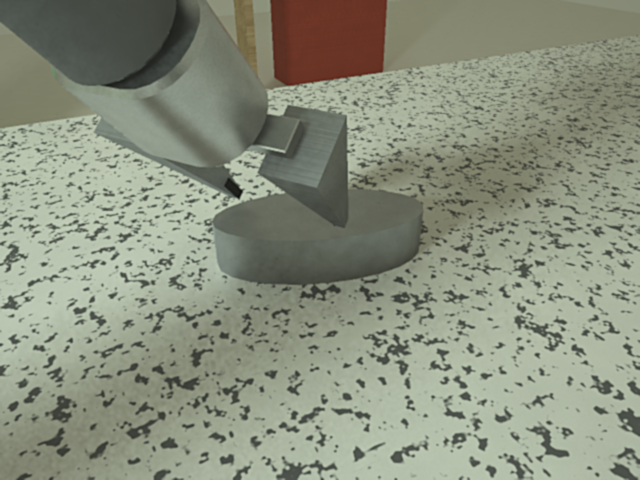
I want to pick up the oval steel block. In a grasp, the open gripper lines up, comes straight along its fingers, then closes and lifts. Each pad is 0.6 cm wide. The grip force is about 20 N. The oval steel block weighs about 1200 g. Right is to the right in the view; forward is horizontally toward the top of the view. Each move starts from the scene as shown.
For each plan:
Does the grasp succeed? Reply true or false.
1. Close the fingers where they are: false
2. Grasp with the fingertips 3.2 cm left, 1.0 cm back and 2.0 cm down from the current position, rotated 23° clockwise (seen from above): false
